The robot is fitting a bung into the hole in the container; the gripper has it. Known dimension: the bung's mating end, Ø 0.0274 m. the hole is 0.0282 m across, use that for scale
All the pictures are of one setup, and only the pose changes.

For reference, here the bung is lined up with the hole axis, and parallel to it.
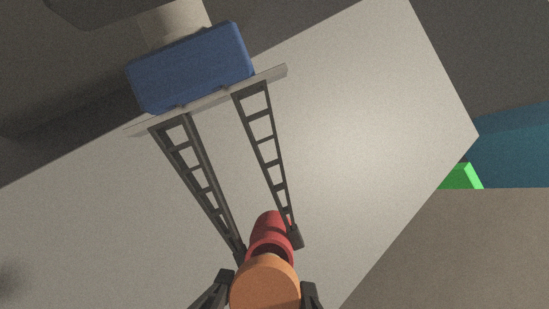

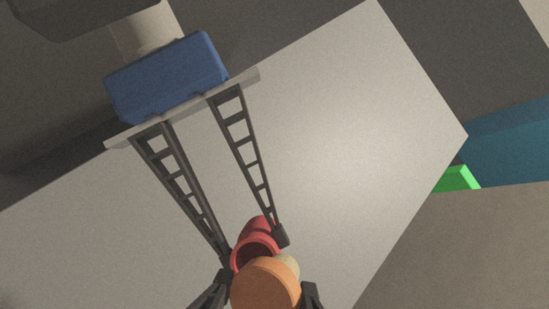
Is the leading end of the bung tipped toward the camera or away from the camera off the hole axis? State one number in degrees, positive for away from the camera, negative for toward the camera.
-10
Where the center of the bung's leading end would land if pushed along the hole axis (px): (283, 263)

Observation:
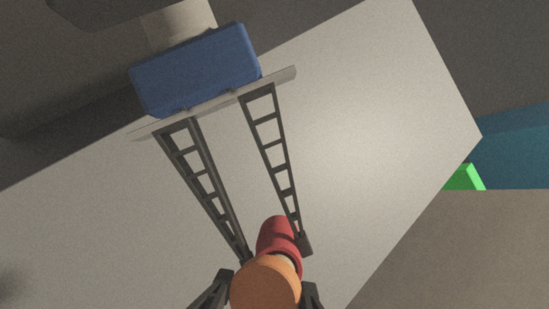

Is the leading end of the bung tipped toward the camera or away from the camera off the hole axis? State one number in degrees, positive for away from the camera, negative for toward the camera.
+1

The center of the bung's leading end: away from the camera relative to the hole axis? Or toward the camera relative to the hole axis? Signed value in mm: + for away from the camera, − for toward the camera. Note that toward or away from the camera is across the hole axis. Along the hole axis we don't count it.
-2.4
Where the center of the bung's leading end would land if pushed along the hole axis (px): (278, 267)

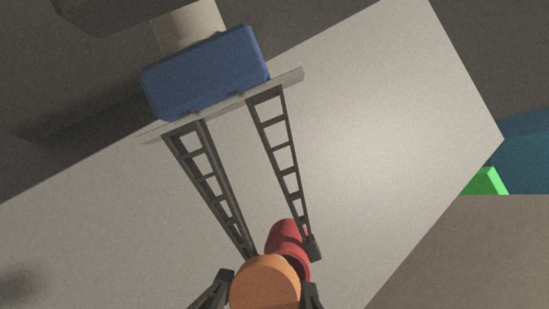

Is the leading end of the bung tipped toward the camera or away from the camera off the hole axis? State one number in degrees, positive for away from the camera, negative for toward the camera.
0

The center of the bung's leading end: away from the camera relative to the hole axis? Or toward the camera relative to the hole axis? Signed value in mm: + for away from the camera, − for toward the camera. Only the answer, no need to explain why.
-3.2
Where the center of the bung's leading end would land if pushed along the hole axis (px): (273, 268)

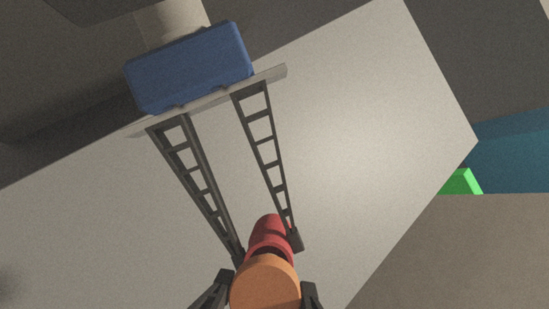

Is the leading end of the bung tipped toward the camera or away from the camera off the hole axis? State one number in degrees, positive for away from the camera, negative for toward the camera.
0

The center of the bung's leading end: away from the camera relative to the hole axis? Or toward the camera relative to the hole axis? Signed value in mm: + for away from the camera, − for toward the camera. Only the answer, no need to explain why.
+0.2
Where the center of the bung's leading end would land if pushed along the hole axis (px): (268, 266)

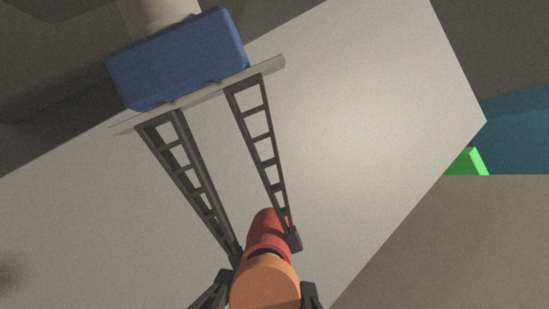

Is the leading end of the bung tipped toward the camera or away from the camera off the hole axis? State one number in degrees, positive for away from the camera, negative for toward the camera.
+4
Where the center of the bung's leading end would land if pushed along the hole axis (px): (268, 268)

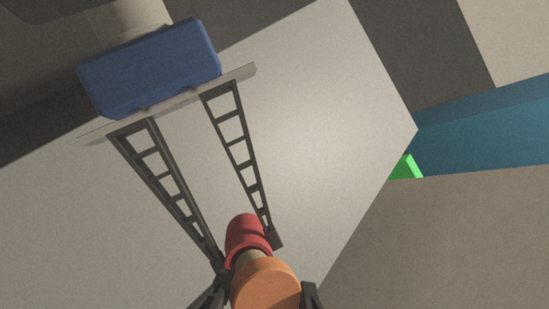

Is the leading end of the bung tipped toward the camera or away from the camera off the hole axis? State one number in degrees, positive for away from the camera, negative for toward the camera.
-10

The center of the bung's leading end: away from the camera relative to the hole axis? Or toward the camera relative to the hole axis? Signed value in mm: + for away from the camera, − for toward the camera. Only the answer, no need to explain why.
-3.4
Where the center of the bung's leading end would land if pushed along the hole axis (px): (250, 261)

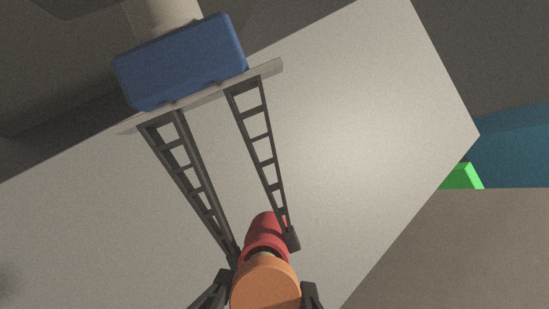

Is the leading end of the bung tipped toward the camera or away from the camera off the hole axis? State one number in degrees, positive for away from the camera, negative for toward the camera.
-1

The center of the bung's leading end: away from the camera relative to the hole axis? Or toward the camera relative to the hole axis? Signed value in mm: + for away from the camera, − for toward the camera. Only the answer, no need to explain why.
+0.2
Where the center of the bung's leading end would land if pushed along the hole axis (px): (263, 266)
